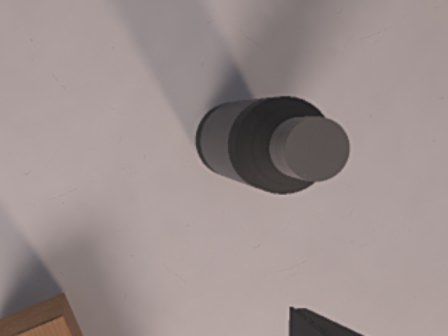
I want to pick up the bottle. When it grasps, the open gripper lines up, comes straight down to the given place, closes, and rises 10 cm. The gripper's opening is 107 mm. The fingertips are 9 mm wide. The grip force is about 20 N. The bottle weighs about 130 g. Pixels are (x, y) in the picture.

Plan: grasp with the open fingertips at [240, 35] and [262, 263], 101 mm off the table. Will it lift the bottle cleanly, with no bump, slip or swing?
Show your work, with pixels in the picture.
Way in: clear.
Between the pads: nothing. They close 3 mm to the side of it.
Answer: No
